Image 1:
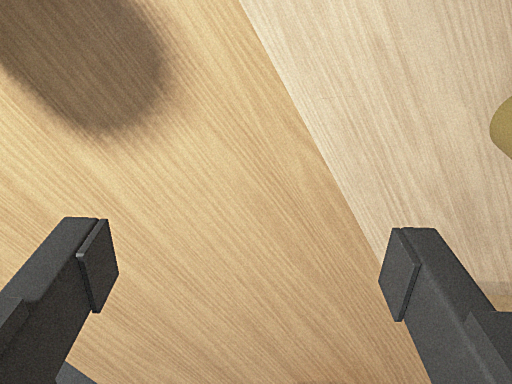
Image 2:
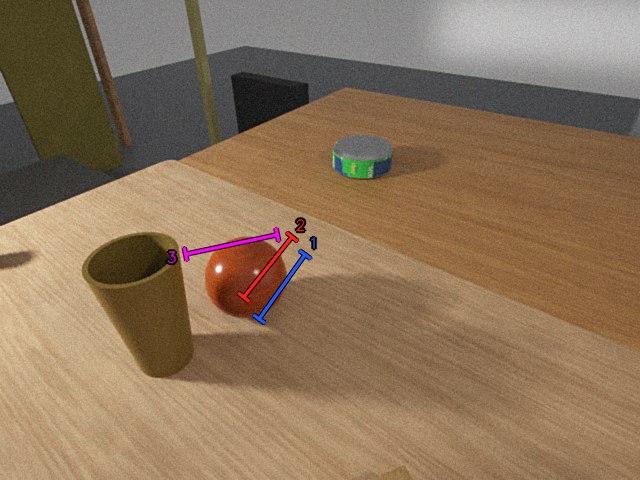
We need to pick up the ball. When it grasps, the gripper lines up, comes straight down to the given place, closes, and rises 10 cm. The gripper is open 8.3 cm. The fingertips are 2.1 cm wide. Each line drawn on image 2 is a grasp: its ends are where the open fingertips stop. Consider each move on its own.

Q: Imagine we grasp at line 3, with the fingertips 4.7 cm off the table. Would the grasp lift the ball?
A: No.

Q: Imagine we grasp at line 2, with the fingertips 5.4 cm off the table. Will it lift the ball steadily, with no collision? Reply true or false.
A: false

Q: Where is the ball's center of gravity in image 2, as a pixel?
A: (246, 277)
